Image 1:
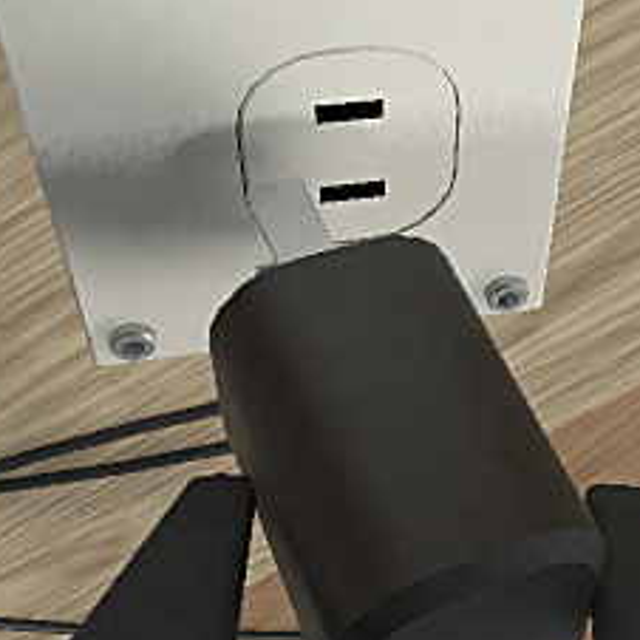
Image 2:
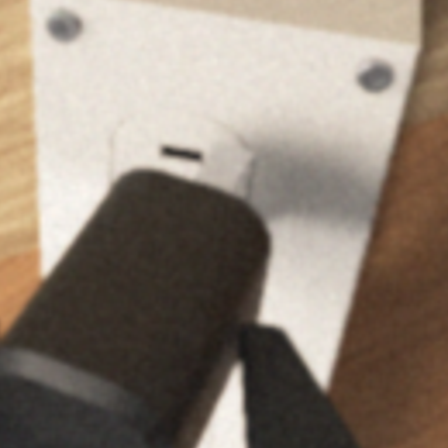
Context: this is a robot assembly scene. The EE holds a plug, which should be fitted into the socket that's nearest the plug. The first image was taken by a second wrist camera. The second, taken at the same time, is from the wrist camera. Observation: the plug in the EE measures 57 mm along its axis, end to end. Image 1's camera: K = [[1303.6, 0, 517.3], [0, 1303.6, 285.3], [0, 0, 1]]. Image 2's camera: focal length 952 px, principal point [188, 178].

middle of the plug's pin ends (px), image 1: [277, 224]
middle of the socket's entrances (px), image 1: [351, 153]
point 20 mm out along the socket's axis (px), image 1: [378, 287]
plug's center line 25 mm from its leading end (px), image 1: [353, 389]
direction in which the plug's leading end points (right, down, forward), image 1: [-0.42, -0.71, 0.57]
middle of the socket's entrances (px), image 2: [179, 181]
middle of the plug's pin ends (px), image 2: [231, 178]
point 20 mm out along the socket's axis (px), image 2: [155, 263]
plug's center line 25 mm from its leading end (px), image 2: [171, 281]
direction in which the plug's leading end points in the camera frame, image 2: [0.38, -0.60, 0.70]
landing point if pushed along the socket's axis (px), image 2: [235, 163]
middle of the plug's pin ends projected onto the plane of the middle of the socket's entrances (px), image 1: [273, 199]
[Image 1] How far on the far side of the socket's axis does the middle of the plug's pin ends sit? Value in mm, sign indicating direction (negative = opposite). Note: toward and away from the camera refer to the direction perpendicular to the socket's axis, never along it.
6
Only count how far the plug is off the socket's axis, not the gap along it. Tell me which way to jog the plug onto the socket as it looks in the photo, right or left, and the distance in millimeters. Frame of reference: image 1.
Right, 10 millimeters
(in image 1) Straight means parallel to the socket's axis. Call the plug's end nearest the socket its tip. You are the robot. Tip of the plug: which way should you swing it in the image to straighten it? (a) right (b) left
a
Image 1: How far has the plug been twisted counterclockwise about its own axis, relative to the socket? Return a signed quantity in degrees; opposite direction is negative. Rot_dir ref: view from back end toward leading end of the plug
0
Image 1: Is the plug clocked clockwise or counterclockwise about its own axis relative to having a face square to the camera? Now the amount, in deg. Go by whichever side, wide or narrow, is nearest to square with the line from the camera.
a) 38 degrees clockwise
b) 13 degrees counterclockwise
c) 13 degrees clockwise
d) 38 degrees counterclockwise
c
